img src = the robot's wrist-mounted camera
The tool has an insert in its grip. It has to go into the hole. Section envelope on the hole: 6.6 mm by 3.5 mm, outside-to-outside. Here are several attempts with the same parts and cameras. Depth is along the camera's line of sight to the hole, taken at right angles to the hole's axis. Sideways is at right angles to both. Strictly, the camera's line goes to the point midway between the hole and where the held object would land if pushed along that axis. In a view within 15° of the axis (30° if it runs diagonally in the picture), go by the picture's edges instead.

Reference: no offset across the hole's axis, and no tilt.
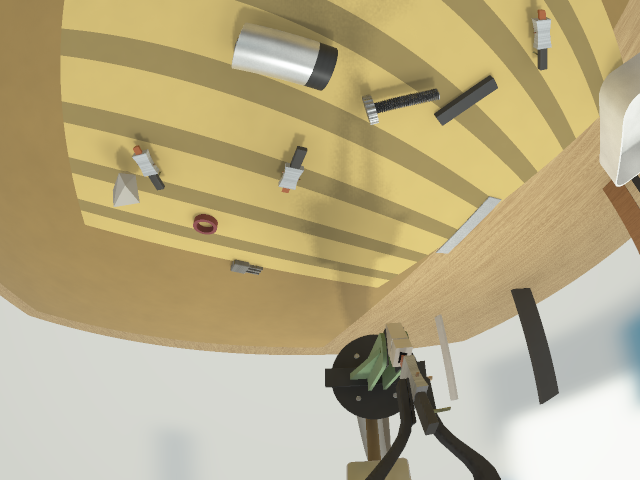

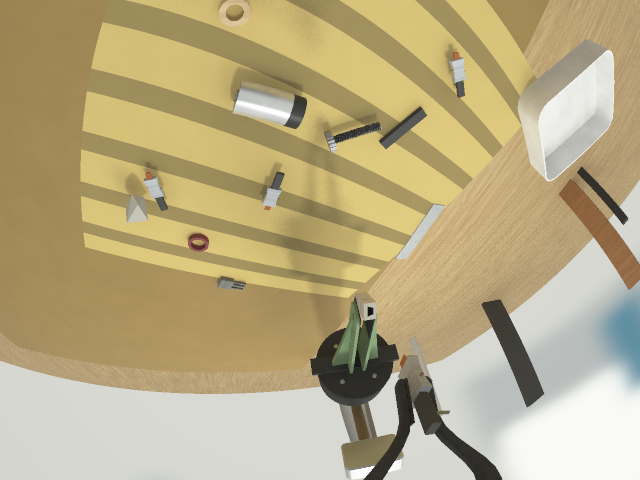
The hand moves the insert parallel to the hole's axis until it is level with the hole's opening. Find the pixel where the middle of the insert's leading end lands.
(370, 317)
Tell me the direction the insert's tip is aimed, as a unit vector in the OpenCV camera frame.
[0.00, -0.23, 0.97]

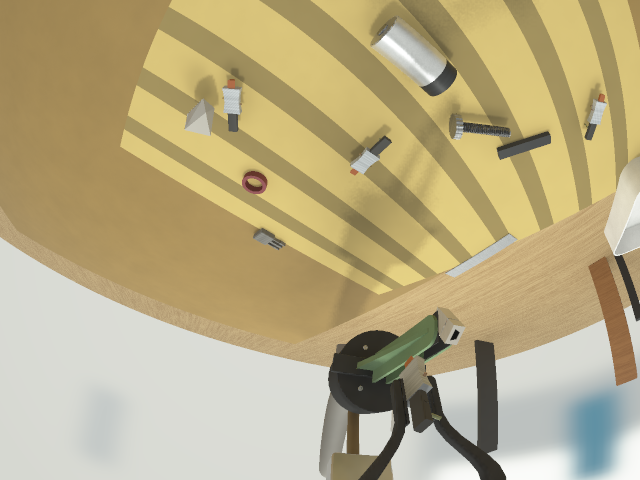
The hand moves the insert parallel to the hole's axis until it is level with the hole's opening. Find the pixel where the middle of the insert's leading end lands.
(403, 346)
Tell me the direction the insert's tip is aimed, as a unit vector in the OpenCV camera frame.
[0.16, -0.15, 0.98]

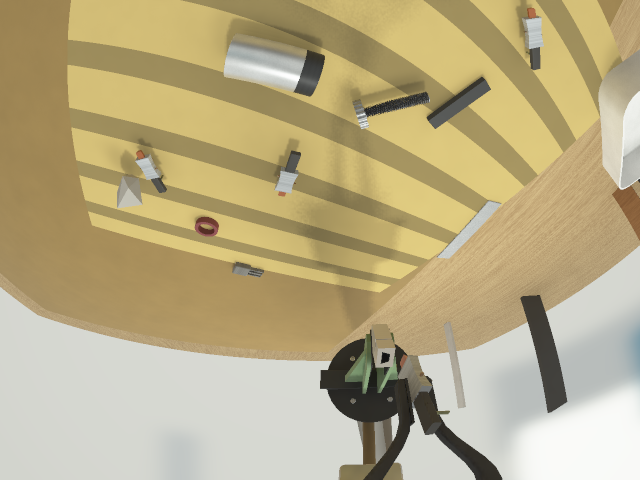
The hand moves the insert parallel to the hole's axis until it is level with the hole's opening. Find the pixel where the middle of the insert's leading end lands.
(403, 355)
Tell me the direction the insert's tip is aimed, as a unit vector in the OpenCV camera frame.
[0.00, -0.23, 0.97]

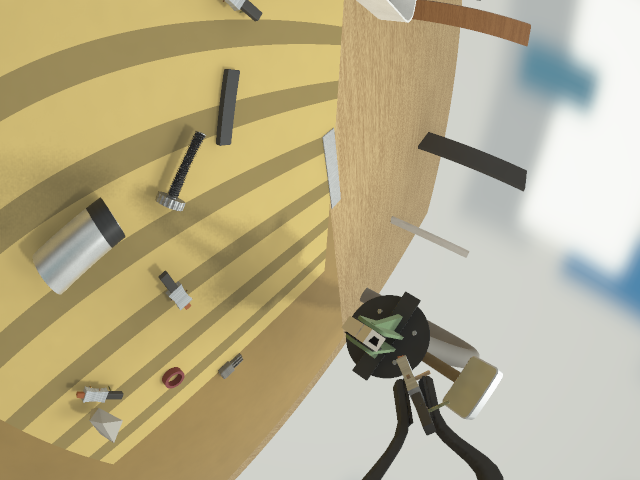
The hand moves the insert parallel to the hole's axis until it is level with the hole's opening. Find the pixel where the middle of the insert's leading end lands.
(380, 345)
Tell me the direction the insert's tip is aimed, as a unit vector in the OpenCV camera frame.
[0.00, -0.23, 0.97]
